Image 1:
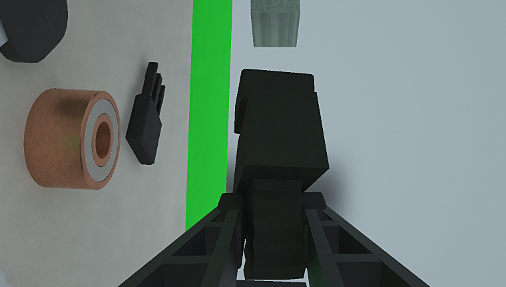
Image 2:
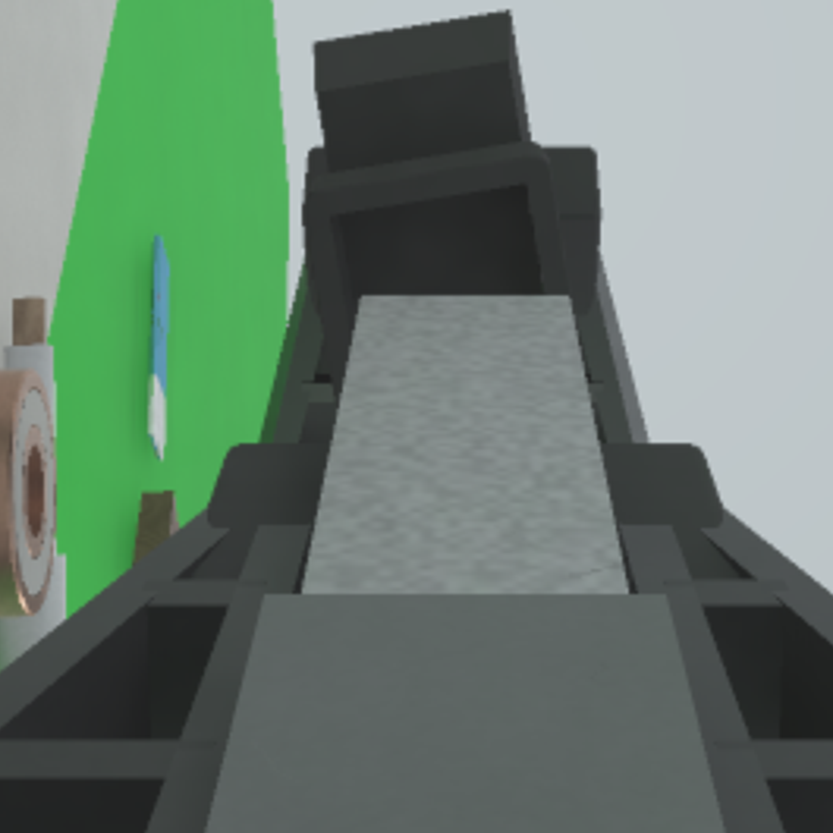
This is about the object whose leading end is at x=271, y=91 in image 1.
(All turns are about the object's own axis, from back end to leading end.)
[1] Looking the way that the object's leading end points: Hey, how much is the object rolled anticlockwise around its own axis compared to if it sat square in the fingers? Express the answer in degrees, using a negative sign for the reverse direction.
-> -9

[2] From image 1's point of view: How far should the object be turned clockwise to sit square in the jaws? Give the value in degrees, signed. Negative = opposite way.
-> -9

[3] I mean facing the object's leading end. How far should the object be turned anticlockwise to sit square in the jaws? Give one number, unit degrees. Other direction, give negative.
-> -9

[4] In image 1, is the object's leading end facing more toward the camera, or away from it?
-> Away
